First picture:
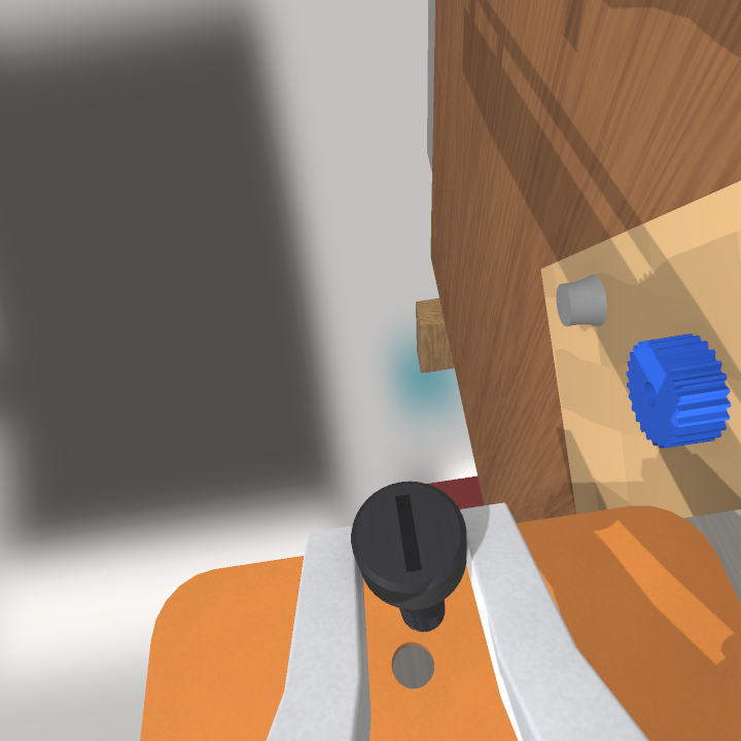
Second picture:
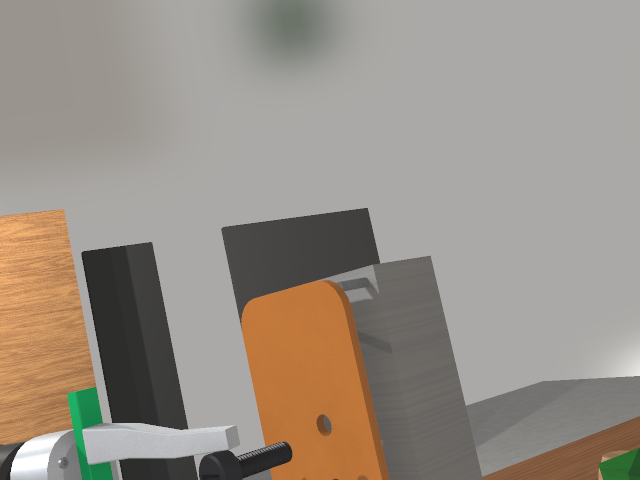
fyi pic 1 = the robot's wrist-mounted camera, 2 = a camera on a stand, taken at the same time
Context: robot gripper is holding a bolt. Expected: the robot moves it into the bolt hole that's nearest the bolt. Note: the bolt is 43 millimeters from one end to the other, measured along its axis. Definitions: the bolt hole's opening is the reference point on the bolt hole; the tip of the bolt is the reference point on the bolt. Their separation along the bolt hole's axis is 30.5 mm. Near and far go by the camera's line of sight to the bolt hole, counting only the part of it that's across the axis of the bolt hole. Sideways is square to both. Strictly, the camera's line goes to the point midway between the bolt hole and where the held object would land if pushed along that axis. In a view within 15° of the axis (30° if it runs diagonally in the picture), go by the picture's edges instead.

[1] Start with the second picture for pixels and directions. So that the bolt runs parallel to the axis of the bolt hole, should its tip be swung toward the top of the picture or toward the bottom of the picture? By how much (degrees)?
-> 0°
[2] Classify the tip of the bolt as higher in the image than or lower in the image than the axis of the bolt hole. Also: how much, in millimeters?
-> 5.6 mm lower
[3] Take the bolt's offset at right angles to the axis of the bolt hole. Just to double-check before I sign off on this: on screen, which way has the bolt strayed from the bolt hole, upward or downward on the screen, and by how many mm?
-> Downward, 5.6 mm
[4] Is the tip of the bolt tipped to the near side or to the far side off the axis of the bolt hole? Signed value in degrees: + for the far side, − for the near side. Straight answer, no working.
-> 2
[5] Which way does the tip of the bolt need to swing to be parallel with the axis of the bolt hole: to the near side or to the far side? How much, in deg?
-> 2° to the near side
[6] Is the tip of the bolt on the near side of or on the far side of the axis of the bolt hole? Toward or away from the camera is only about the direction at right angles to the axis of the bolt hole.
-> near side
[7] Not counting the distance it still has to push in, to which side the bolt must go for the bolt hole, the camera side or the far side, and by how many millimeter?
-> To the far side, 4.5 mm.
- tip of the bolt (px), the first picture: (423, 609)
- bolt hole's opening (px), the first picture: (412, 664)
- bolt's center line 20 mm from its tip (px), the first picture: (417, 578)
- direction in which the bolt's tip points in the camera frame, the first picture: [0.13, 0.62, 0.77]
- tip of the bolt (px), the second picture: (285, 451)
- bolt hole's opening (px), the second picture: (324, 425)
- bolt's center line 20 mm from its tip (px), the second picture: (252, 463)
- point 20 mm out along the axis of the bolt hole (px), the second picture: (293, 435)
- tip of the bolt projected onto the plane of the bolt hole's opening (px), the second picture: (333, 434)
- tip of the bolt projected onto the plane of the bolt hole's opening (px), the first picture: (427, 639)
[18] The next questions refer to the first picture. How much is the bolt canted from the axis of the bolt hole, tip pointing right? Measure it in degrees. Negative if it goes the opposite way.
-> 1
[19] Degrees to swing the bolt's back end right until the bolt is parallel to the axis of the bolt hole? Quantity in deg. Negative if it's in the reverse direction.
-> 1
